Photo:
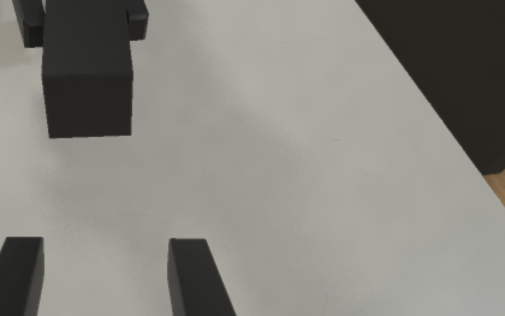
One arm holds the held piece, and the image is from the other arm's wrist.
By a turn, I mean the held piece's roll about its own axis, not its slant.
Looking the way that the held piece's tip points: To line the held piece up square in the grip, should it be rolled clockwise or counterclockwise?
Counterclockwise
